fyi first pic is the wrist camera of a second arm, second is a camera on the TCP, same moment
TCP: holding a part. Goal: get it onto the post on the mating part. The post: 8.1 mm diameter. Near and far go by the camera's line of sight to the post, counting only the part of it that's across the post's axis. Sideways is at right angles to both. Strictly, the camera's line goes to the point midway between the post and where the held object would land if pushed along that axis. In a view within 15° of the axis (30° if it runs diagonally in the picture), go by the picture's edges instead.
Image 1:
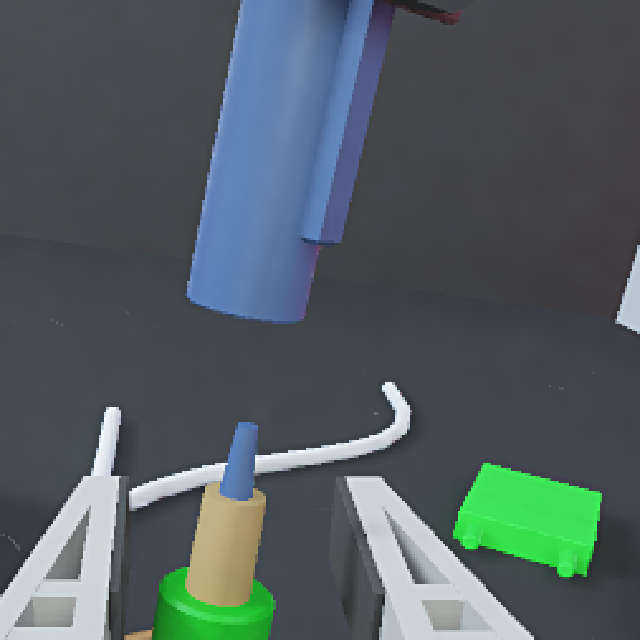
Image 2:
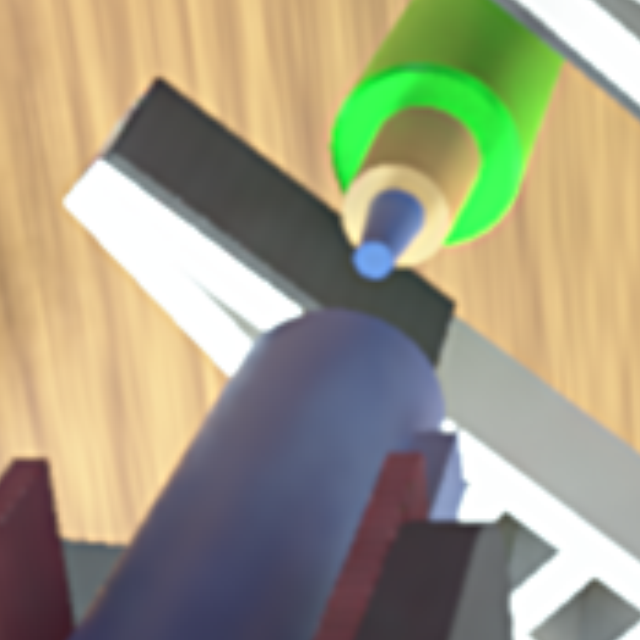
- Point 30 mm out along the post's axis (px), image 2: (271, 463)
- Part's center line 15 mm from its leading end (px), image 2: (288, 514)
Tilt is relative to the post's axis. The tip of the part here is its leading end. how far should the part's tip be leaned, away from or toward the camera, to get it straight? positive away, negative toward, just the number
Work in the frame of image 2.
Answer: -2°
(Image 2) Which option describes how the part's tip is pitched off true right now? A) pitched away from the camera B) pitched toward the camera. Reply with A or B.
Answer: A
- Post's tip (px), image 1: (248, 425)
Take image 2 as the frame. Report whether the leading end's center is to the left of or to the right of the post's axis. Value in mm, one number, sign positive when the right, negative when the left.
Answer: 2.0
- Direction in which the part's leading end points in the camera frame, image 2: [0.00, -0.40, 0.92]
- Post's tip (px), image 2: (373, 260)
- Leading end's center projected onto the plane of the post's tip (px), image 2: (379, 319)
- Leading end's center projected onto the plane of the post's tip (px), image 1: (223, 429)
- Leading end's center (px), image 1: (244, 308)
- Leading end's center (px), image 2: (339, 406)
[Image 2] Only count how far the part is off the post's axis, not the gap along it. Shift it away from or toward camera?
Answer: Toward
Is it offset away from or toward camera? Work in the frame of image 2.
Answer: Away
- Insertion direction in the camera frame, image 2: [0.02, -0.43, 0.90]
